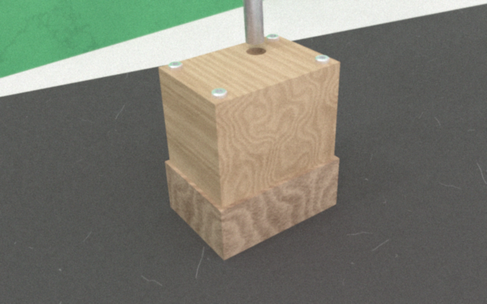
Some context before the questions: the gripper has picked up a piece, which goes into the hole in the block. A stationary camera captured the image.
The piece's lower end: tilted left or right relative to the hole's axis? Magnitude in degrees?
2° right
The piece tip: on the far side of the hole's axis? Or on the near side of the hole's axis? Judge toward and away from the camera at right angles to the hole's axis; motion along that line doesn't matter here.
Far side
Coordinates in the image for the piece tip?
(254, 41)
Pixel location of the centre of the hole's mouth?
(256, 51)
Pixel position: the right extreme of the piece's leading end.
(264, 40)
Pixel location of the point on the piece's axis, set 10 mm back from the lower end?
(253, 19)
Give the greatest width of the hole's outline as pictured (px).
20
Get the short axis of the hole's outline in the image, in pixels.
8
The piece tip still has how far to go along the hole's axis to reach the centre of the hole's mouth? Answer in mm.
3.9 mm
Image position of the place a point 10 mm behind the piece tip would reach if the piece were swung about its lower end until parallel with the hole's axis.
(254, 19)
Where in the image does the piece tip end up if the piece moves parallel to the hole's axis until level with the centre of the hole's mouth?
(255, 49)
